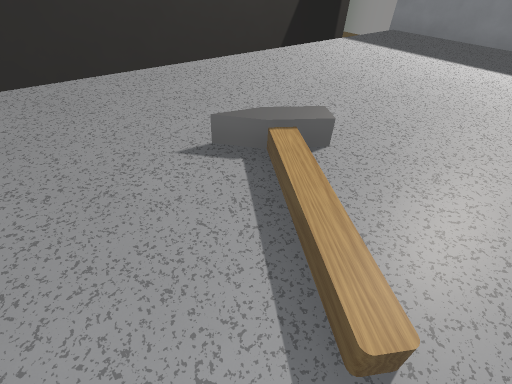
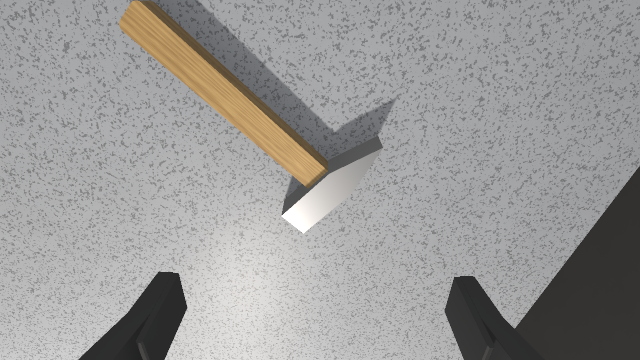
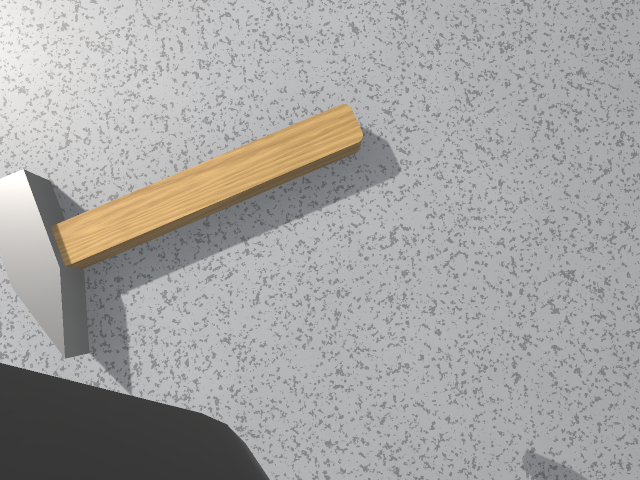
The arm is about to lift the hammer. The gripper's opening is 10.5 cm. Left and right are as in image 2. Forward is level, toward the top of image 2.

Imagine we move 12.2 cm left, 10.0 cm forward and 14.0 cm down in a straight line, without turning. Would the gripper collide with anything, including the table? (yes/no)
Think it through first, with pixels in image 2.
Path of the gripper's tip: [316, 292] to [124, 4]
Height above the table: 16.9 cm to 2.9 cm
Nothing is in the way.
Answer: no
